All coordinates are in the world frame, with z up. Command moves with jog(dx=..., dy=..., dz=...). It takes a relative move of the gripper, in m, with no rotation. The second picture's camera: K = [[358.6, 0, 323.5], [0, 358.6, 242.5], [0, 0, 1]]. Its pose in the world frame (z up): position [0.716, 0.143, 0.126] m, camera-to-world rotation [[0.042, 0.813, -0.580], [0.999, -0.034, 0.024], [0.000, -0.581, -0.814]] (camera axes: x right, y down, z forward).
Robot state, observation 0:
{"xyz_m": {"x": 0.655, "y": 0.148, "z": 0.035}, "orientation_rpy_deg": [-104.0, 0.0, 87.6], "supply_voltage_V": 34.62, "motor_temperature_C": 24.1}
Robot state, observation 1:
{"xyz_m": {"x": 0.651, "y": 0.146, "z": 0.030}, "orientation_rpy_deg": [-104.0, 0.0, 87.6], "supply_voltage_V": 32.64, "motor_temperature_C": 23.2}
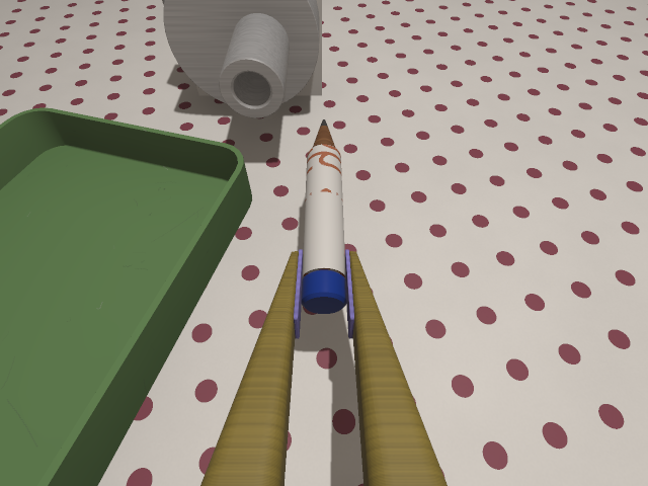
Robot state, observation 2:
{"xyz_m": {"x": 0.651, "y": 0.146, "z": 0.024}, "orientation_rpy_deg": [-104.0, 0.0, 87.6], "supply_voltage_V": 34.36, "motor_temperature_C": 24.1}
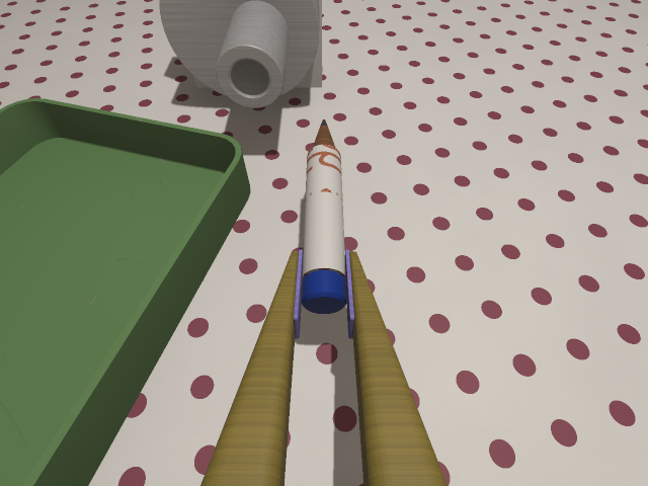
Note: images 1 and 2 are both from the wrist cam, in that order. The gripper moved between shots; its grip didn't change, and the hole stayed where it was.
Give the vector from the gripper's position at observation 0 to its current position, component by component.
{"x": -0.004, "y": -0.002, "z": -0.011}
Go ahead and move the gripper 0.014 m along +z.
jog(dx=0.000, dy=0.000, dz=0.014)
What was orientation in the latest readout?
[-104.0, 0.0, 87.6]
